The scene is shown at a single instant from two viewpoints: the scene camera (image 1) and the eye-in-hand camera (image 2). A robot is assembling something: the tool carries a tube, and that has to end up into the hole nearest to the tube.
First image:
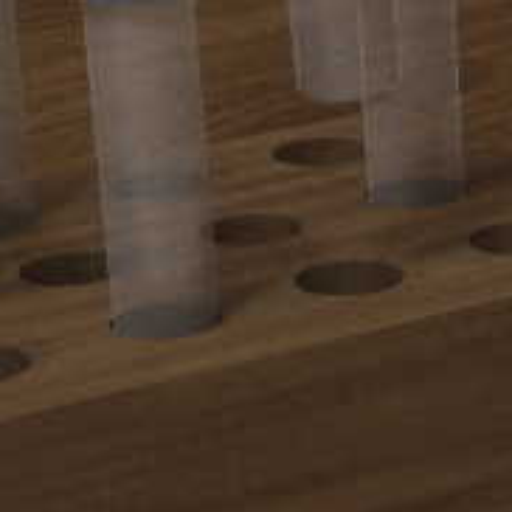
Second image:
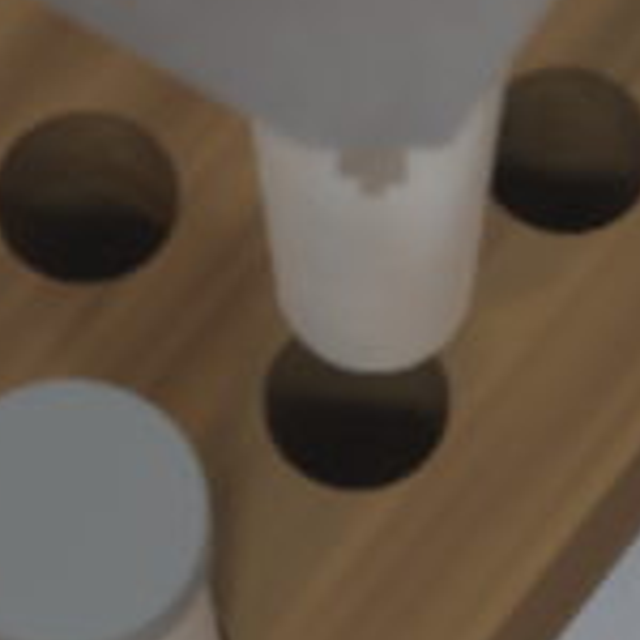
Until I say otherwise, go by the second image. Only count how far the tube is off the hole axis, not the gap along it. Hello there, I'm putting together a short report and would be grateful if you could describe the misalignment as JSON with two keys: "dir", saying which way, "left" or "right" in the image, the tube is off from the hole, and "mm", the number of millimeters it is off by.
{"dir": "right", "mm": 1.3}

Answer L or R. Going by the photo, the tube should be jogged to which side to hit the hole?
L

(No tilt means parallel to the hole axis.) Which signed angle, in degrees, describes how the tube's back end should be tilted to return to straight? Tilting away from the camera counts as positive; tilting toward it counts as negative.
+6.0°

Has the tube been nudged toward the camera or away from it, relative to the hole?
Away from it

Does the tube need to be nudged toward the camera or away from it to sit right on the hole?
Toward it
